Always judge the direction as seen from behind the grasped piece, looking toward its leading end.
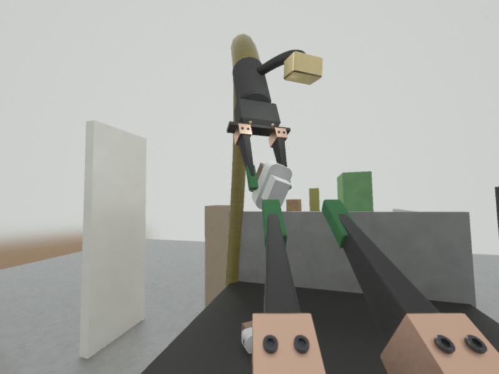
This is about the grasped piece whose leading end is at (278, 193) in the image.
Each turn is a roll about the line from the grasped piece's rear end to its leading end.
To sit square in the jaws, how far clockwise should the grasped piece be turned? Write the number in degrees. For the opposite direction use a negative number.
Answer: 16
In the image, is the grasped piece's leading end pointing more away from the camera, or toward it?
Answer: toward
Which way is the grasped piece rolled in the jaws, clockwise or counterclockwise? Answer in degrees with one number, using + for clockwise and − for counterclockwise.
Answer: -16
